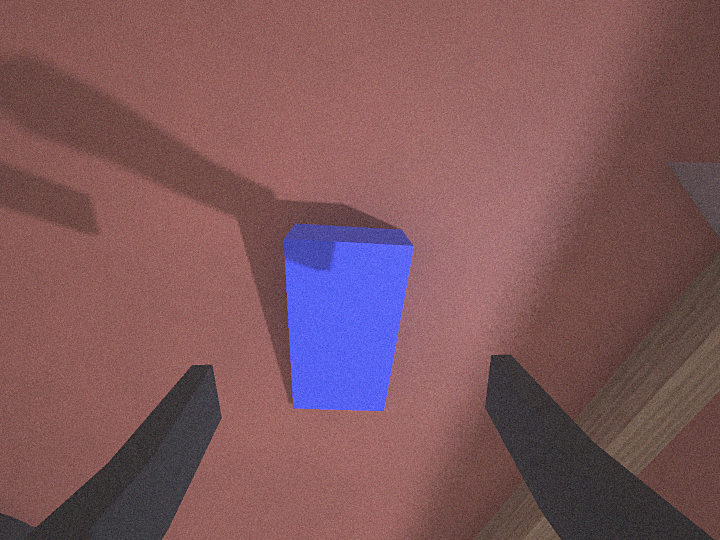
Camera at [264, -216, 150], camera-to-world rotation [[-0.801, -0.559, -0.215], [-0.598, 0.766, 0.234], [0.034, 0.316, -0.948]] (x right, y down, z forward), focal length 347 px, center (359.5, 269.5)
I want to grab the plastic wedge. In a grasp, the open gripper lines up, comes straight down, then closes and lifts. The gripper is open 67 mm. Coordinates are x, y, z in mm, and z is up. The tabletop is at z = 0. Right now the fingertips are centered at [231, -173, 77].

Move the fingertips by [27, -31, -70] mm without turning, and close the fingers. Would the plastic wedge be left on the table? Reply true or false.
true

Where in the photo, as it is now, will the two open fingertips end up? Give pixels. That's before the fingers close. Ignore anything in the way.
[259, 191] and [426, 188]

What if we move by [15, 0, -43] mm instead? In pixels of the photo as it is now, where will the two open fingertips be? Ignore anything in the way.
[223, 292] and [412, 287]

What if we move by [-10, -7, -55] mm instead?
[298, 303] and [466, 298]
